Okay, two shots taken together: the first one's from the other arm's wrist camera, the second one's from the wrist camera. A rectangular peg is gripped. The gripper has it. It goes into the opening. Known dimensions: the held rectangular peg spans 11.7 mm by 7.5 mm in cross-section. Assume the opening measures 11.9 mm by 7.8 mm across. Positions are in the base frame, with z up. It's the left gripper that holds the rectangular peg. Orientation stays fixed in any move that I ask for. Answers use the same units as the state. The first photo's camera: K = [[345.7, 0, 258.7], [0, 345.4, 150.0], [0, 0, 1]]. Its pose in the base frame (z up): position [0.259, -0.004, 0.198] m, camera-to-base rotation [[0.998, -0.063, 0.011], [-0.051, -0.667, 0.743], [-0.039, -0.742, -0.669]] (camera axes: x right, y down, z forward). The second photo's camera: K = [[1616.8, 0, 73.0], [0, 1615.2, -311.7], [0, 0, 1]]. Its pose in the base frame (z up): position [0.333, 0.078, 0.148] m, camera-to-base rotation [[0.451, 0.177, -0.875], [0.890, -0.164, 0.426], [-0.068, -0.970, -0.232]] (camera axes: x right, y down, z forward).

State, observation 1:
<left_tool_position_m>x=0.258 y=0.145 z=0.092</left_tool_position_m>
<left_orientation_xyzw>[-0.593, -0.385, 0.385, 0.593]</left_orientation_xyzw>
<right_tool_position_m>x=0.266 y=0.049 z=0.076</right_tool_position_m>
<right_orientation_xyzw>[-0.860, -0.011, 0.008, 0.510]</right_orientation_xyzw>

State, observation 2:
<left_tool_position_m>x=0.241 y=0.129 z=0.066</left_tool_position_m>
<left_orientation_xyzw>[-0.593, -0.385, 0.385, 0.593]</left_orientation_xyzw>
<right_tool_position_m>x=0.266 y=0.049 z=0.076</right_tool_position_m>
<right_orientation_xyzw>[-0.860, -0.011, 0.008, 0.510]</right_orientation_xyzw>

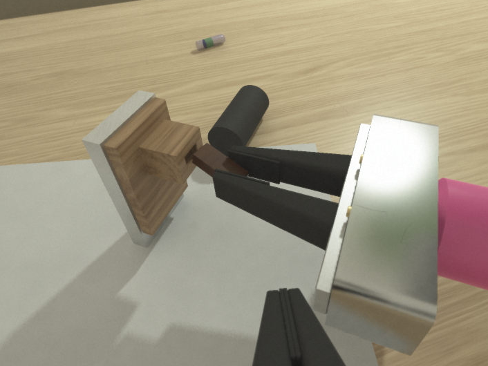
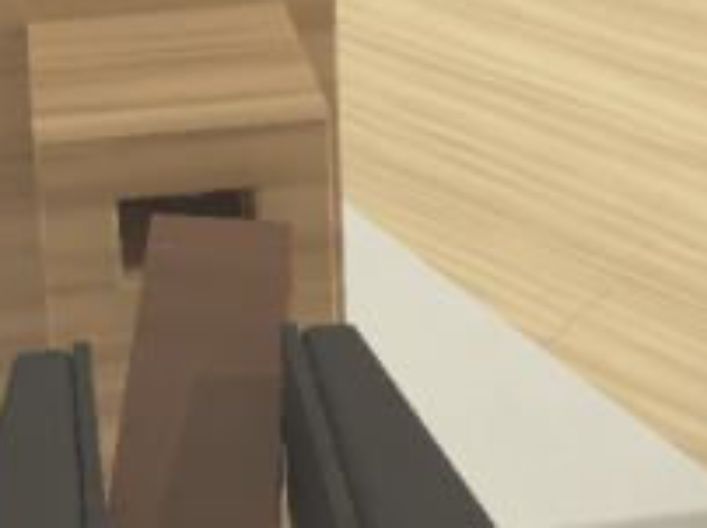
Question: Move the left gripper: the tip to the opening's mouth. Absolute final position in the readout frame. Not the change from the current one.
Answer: x=0.237 y=0.128 z=0.065
